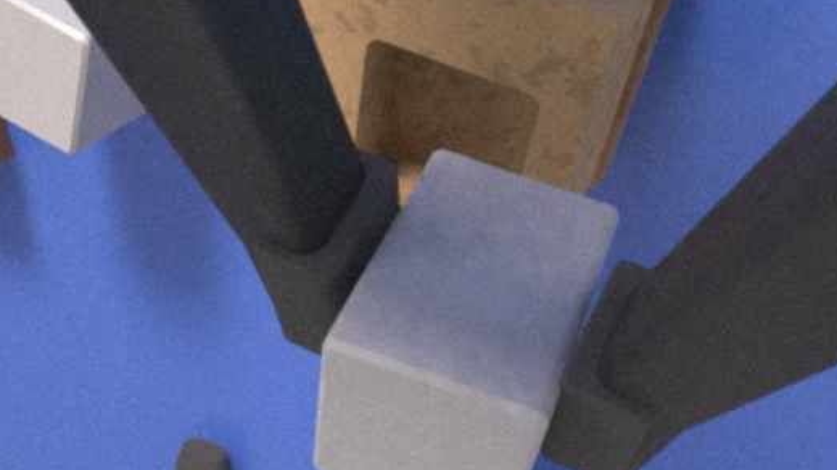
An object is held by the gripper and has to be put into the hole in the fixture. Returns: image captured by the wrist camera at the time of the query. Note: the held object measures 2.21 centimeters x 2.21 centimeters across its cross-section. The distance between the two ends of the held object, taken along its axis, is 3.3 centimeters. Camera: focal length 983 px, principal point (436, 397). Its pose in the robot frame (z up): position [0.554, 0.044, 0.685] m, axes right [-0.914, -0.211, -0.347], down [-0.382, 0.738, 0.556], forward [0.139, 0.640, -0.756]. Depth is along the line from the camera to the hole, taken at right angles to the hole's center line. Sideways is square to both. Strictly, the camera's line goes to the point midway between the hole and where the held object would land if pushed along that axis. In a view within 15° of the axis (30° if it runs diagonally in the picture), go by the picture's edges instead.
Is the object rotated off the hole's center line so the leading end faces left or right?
Left
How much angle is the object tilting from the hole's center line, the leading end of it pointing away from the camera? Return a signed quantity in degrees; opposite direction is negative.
-3
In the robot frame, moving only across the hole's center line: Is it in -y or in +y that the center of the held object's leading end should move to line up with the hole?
-y
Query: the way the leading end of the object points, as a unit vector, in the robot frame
[0.07, -0.20, -0.98]
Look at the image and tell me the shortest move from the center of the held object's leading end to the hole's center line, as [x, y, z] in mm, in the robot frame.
[14.2, -2.0, 0.2]
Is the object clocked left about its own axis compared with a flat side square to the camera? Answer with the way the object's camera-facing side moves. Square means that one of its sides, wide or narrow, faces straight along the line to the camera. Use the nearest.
Yes
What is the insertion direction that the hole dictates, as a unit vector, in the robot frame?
[0.00, -0.12, -0.99]
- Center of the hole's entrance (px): (437, 148)
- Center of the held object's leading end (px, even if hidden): (508, 246)
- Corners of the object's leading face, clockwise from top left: (440, 149), (615, 208), (569, 332), (417, 279)
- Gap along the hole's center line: 11.1 mm
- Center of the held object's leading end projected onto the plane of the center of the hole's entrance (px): (536, 200)
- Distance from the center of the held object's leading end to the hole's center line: 14.3 mm
